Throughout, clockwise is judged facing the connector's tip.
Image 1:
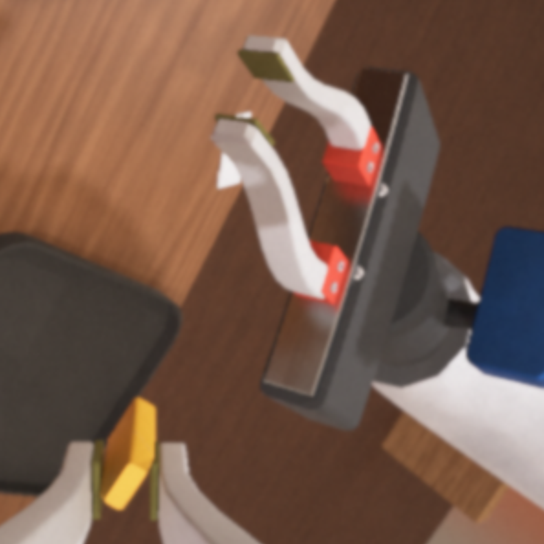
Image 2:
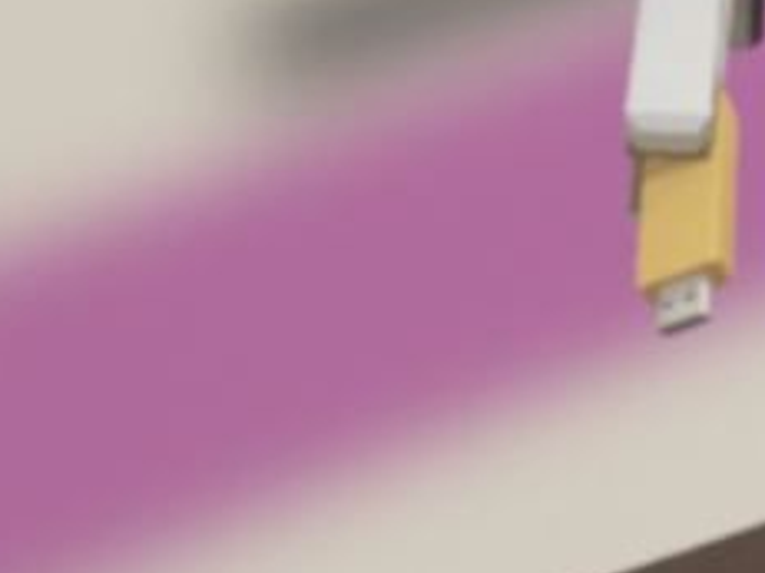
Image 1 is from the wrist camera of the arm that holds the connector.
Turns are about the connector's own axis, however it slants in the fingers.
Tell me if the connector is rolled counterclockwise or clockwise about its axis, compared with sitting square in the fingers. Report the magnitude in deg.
counterclockwise, 31.3°
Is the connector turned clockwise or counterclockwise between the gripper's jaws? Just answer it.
counterclockwise
